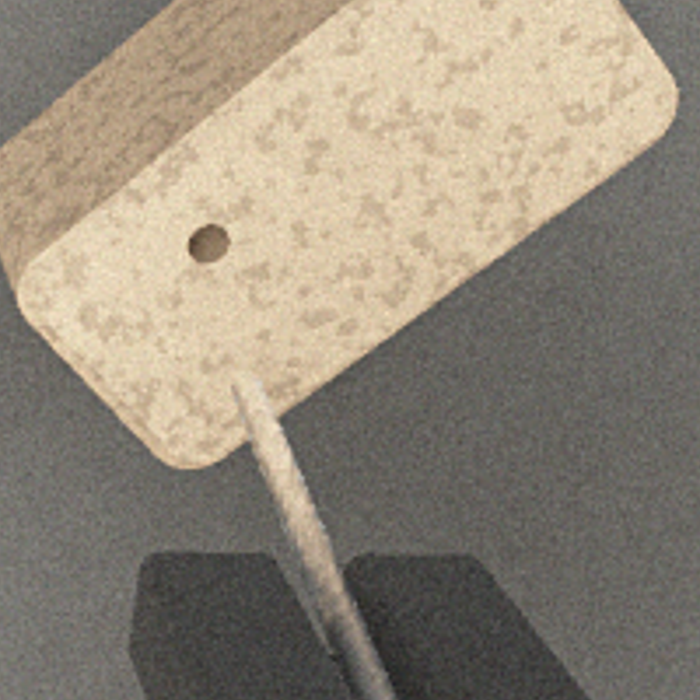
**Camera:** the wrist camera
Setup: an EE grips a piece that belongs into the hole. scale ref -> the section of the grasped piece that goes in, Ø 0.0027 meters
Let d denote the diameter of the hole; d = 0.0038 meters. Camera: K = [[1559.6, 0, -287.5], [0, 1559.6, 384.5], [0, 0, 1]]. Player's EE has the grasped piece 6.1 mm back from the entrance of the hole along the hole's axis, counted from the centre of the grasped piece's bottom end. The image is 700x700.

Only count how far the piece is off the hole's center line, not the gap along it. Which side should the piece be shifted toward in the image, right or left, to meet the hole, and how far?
Left, 2.4 mm

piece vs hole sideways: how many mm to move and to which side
2.4 mm, left
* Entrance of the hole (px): (208, 244)
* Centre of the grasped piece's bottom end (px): (238, 369)
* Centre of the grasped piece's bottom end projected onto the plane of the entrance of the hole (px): (220, 340)

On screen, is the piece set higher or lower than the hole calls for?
lower
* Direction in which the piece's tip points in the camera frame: [0.13, -0.44, 0.89]

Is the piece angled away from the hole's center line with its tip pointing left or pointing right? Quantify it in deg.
Right, 6°

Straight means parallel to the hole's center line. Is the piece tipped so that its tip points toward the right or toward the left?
Its tip points toward the right.
